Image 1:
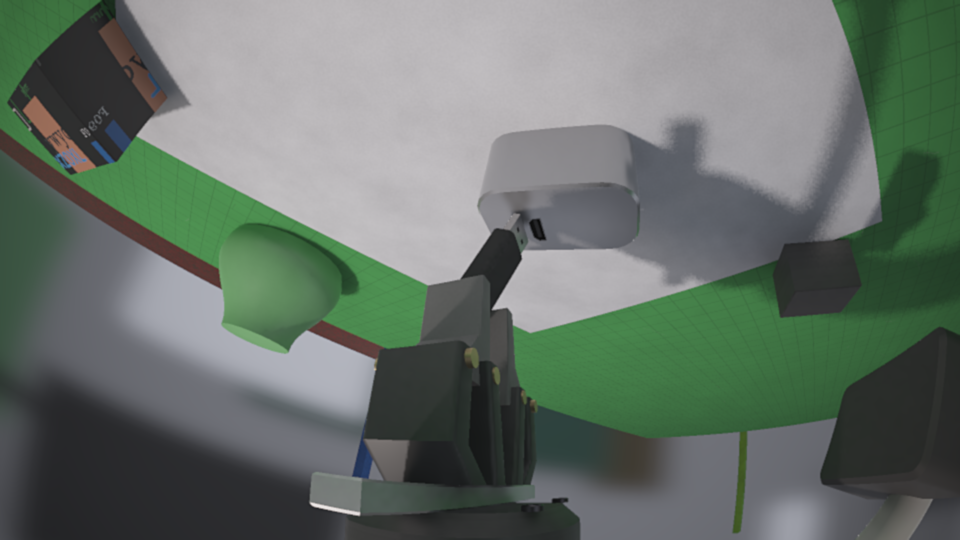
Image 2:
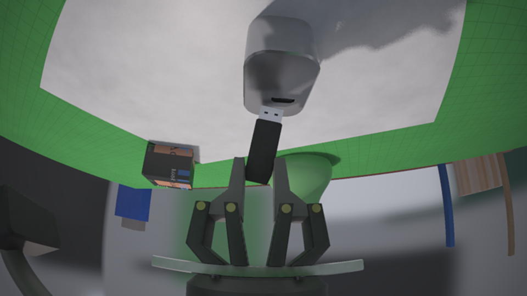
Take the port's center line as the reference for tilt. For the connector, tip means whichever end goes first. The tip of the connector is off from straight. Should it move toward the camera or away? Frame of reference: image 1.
toward

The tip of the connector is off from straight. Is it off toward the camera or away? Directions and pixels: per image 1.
away

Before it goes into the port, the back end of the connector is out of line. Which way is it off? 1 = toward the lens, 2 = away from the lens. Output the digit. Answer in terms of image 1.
1

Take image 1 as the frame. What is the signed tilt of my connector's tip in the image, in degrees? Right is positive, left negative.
19°

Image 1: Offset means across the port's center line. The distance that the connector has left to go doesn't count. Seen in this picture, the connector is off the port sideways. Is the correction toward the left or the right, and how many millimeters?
Toward the right, 7 mm

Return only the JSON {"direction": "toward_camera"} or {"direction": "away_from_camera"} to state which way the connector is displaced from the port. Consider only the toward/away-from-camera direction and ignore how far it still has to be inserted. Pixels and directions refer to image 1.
{"direction": "toward_camera"}

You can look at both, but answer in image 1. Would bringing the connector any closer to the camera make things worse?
Yes
